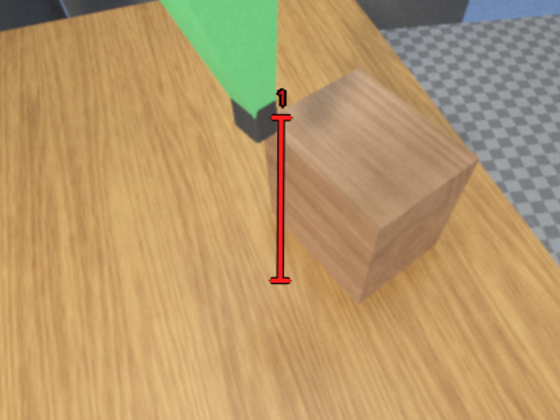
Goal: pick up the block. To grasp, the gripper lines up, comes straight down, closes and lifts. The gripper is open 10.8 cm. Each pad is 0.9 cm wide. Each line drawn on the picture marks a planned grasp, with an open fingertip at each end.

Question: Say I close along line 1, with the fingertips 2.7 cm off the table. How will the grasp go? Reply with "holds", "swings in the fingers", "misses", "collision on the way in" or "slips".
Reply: slips
